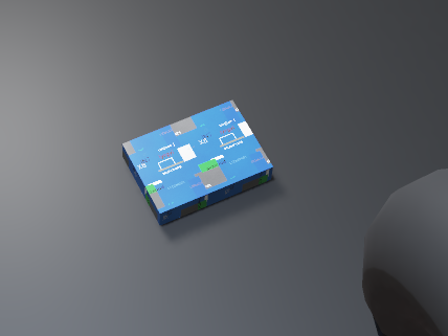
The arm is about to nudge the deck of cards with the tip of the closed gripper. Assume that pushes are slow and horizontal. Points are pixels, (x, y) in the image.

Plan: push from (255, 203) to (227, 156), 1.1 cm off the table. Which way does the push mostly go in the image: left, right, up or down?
up

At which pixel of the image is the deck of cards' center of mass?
(196, 161)

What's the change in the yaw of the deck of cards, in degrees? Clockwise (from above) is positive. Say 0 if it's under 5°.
-20
